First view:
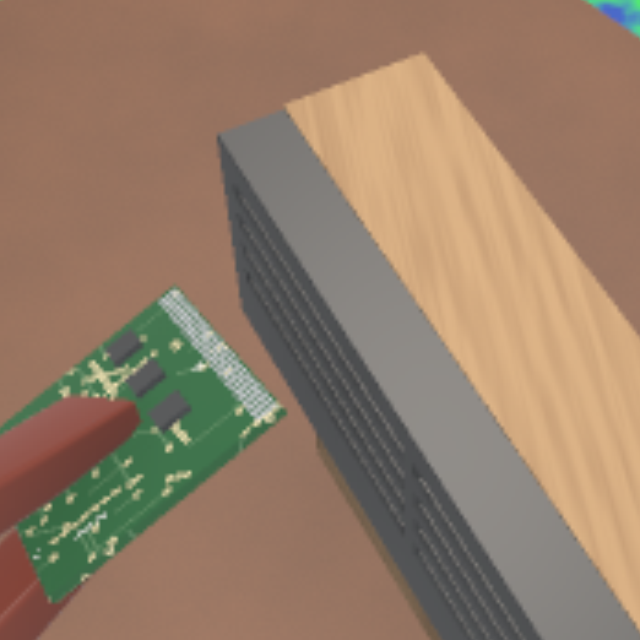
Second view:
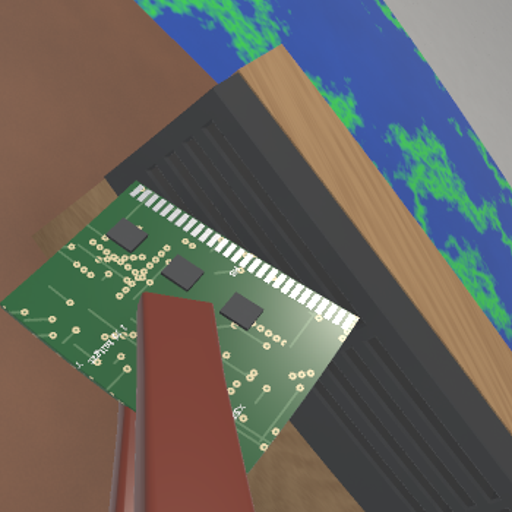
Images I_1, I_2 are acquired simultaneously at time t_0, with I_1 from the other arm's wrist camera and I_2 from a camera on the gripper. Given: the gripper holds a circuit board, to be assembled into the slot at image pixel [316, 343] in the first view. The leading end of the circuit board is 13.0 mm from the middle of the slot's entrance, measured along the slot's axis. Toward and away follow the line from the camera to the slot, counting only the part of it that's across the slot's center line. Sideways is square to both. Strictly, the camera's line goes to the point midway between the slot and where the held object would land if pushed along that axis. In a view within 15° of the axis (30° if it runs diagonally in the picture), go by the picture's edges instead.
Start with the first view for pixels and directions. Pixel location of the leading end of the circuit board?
(226, 343)
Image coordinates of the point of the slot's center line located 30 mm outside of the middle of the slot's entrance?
(133, 418)
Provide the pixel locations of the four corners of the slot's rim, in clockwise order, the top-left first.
(239, 216), (401, 474), (401, 483), (240, 226)
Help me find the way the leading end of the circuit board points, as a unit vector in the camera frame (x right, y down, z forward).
[0.77, -0.64, 0.03]
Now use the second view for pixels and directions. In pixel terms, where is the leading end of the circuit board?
(242, 249)
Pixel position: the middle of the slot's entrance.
(263, 241)
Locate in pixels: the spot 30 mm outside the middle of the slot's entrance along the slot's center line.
(194, 310)
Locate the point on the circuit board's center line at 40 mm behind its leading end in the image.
(113, 391)
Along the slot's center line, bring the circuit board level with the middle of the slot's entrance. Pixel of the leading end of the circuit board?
(269, 222)
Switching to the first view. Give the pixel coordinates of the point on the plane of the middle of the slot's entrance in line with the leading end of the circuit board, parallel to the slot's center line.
(306, 311)
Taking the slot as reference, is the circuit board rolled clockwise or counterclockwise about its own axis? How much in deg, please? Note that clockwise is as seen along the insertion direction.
Counterclockwise, 29 degrees
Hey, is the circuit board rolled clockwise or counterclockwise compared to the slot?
Counterclockwise
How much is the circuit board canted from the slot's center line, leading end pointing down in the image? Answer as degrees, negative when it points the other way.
-17
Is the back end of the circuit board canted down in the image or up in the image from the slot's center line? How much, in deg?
Down, 17 degrees
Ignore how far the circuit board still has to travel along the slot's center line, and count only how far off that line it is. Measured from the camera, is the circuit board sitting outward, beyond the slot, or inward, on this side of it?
Inward
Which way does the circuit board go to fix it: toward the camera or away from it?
Away from the camera, 2 mm.
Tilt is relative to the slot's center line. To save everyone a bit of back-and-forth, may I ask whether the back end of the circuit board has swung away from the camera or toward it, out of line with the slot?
Away
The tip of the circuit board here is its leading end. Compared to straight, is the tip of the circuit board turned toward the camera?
Yes
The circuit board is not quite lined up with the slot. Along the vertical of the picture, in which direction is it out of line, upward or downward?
Upward
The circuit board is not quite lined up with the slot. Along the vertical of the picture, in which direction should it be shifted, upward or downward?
Downward
